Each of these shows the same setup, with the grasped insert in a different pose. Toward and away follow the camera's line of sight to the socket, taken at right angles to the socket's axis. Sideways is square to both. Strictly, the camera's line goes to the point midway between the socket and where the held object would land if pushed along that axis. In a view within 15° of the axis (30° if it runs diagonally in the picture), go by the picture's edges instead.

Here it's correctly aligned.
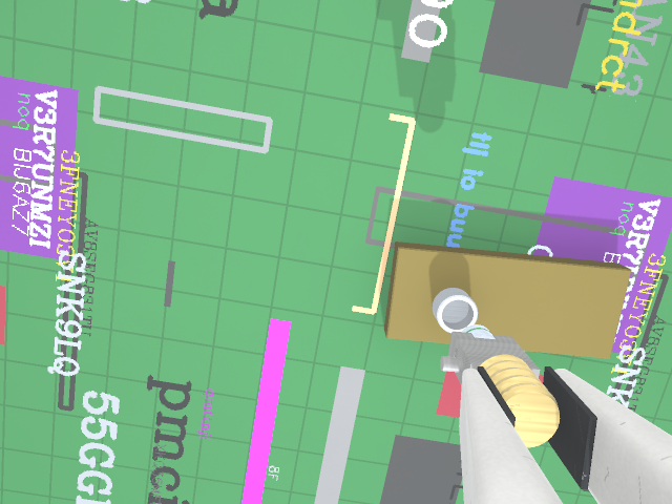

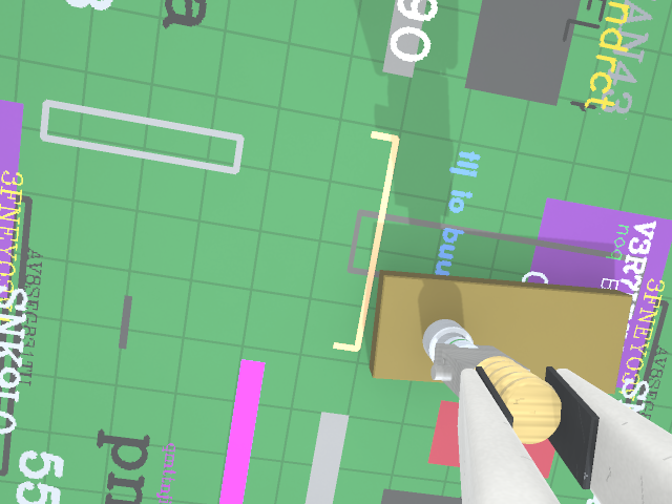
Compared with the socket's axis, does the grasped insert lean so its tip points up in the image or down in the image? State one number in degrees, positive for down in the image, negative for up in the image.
2.2
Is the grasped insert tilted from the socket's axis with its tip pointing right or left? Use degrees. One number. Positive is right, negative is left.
-5.2

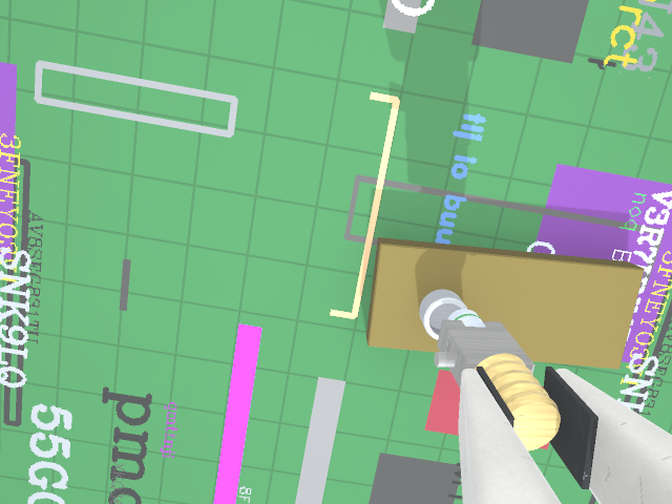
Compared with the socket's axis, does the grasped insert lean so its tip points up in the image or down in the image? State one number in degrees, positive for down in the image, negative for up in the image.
-9.8
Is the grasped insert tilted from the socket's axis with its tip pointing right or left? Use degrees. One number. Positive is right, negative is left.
-6.6

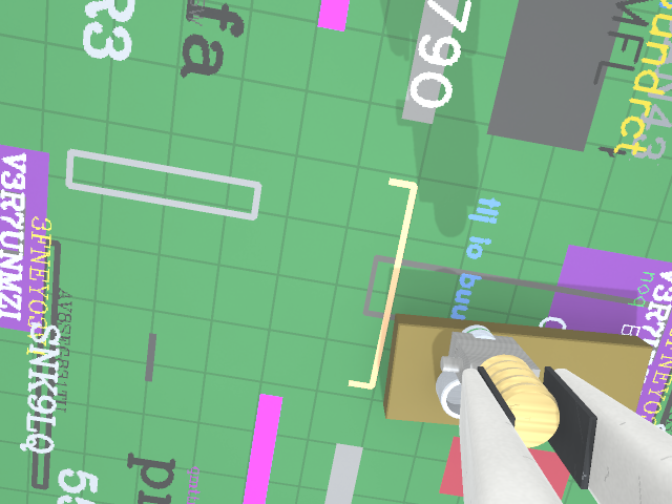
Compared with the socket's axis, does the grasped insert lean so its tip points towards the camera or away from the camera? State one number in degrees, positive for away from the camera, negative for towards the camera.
0.4
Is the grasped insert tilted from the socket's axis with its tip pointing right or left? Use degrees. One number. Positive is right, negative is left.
0.1

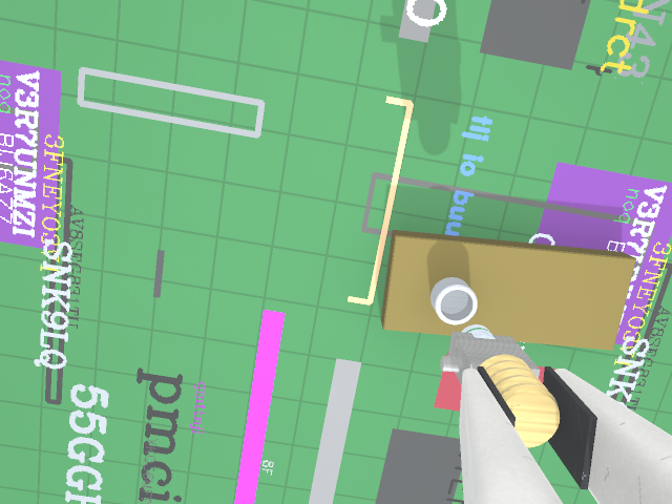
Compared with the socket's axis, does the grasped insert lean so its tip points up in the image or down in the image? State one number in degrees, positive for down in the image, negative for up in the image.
0.9
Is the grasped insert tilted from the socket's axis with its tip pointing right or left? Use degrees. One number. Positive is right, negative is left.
0.2

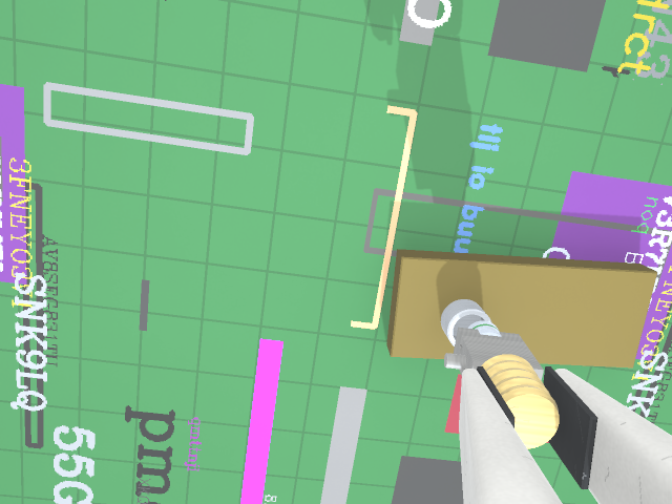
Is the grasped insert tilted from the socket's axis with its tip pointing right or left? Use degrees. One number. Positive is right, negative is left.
4.3

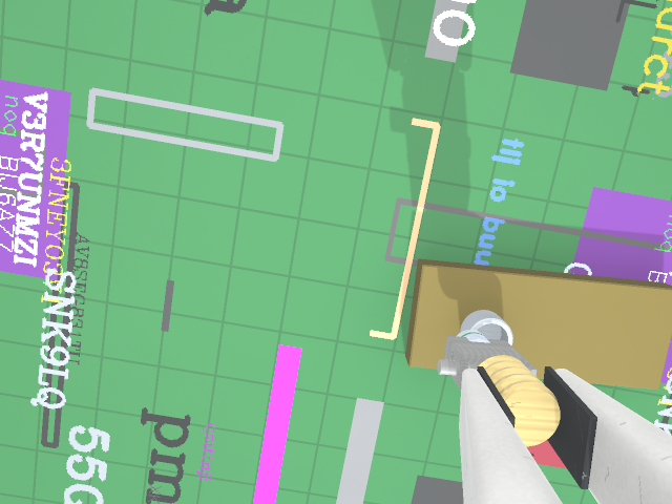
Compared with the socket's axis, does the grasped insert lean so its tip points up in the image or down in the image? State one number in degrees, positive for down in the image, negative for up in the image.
0.2
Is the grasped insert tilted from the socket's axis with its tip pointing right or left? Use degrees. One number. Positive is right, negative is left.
-2.4

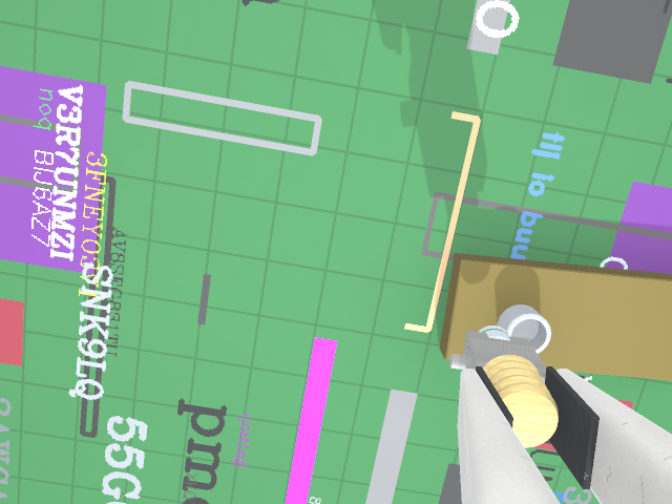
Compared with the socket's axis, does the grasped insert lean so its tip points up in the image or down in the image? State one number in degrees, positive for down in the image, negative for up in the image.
0.2
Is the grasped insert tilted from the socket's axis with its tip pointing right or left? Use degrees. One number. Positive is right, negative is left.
7.7
